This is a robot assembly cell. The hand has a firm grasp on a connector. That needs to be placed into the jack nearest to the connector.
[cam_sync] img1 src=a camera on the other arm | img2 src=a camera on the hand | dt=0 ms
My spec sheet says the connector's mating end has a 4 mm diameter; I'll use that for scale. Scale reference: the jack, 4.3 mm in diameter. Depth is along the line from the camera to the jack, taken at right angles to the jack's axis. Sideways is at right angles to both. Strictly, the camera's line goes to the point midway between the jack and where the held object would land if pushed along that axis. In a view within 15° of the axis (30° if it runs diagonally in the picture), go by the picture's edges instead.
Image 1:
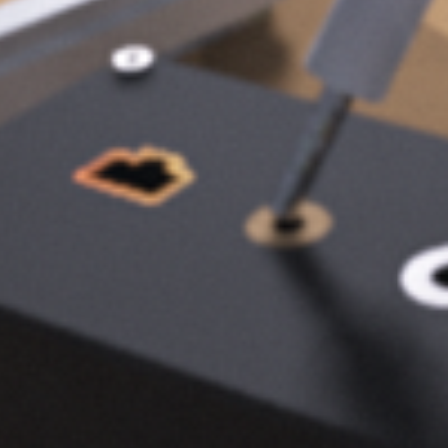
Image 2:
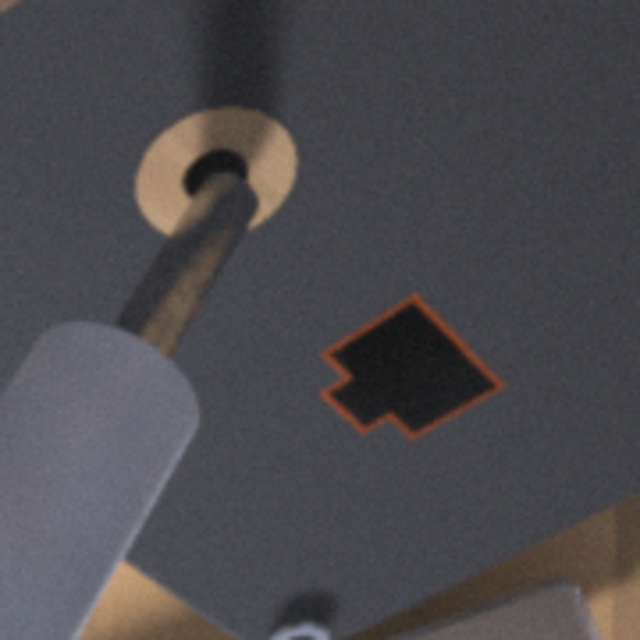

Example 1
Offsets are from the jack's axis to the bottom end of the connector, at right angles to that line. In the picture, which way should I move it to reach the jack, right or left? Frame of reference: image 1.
right

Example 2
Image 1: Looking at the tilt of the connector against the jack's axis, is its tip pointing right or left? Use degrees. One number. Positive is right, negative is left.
-29

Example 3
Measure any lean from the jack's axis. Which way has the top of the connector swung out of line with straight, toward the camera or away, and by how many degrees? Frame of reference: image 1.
Away from the camera, 13°

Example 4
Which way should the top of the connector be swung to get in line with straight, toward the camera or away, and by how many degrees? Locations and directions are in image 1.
Toward the camera, 13°
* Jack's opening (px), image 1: (288, 224)
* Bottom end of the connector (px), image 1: (278, 216)
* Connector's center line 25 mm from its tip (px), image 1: (368, 31)
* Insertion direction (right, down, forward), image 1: [0.01, 0.92, 0.39]
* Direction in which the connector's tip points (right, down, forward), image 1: [-0.44, 0.89, 0.08]
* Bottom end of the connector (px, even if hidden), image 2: (233, 192)
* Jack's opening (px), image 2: (215, 177)
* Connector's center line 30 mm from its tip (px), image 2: (20, 542)
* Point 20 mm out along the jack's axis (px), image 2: (275, 389)
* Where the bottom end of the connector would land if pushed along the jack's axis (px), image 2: (230, 184)
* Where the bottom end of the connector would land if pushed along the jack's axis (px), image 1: (279, 223)

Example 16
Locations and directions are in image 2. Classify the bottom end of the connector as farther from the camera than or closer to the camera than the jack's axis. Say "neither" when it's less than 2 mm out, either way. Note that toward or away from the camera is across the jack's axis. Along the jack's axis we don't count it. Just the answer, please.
neither

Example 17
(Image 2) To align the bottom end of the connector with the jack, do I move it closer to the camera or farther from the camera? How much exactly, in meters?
Closer, 0.0010 m
